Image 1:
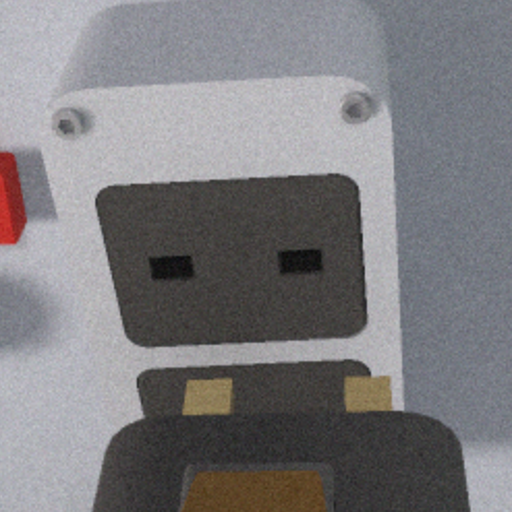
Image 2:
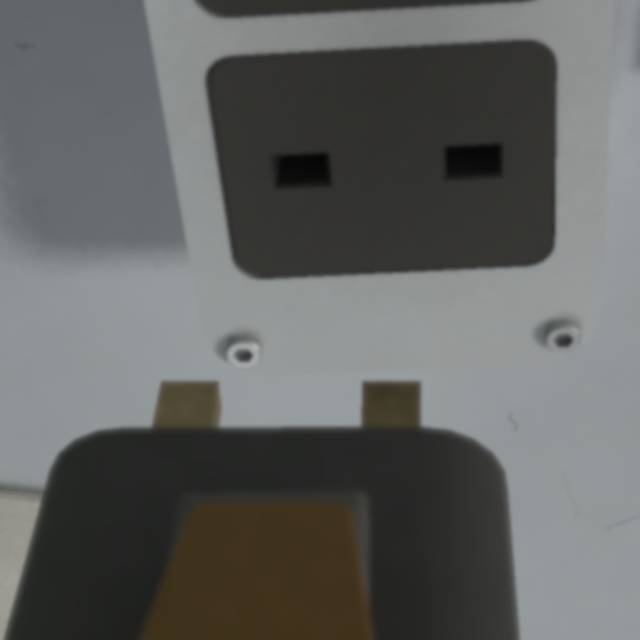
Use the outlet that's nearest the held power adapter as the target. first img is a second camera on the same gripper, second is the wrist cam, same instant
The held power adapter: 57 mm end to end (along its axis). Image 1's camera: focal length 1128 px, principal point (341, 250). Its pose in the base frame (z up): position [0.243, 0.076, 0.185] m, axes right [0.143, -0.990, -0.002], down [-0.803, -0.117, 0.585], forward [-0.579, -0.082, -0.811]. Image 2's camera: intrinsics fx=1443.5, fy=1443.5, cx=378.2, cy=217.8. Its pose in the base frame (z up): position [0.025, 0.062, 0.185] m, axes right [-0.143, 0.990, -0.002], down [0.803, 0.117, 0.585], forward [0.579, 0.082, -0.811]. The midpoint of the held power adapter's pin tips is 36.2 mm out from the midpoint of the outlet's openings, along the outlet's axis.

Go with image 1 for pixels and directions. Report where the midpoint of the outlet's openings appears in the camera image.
(236, 265)

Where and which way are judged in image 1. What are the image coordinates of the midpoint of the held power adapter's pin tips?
(289, 386)

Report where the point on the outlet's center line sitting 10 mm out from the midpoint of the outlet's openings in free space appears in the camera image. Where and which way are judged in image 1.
(231, 301)

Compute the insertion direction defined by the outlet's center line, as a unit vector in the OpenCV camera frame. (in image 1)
[0.00, -0.59, 0.81]

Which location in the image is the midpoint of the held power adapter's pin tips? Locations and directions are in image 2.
(291, 391)

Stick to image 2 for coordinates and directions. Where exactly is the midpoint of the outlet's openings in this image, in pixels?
(386, 166)

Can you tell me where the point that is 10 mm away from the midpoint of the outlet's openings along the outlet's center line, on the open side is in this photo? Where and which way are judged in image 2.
(387, 211)

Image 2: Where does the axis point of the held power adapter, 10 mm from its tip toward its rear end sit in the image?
(285, 457)

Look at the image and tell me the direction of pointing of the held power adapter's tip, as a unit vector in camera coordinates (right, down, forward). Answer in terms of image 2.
[0.01, -0.59, 0.81]

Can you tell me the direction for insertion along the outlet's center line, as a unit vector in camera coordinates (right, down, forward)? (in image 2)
[0.00, -0.59, 0.81]

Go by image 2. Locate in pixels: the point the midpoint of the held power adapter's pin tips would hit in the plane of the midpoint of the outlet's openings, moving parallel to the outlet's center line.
(305, 202)

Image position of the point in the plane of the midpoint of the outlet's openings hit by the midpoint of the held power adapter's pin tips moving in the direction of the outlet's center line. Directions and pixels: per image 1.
(298, 238)

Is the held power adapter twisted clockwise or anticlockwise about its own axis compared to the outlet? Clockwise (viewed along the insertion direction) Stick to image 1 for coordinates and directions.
clockwise

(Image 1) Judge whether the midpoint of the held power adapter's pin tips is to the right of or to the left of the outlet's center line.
right

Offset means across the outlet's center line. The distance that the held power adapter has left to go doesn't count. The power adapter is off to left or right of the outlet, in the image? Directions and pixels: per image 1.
Right

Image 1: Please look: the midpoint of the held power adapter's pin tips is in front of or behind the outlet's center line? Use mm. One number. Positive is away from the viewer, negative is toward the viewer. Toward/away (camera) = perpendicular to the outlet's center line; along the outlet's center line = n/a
-6.8

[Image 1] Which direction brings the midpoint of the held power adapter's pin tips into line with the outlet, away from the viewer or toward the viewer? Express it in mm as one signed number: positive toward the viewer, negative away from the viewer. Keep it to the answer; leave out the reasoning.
-6.8

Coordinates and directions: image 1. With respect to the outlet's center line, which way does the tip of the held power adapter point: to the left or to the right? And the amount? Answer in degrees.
left, 1°

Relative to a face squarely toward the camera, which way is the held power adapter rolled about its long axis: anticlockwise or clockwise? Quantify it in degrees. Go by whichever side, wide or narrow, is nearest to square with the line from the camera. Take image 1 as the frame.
anticlockwise, 4°
